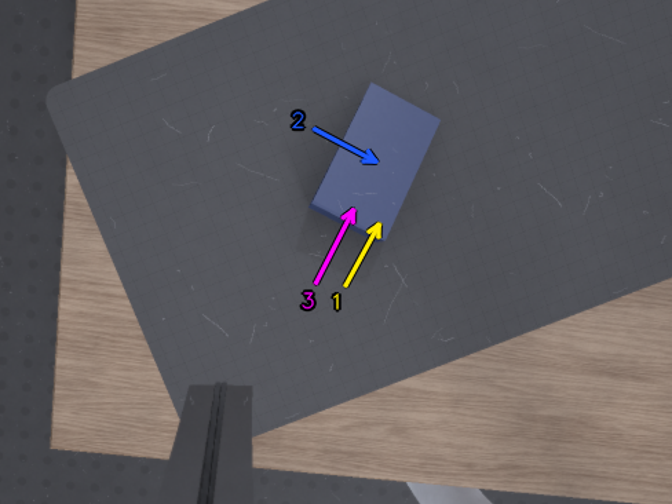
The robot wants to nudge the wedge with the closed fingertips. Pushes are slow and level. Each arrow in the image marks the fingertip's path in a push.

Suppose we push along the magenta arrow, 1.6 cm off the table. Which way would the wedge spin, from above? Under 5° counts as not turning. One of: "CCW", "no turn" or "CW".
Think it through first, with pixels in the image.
The push goes from (315, 283) to (353, 210).
In the image, it goes mostly up.
The center of mass is at (367, 178). Projected to the push's height, it's at (370, 175).
The push's line passes through the center of mass.
Pushing up, through the center of mass, slides it with almost no turn.
Answer: no turn
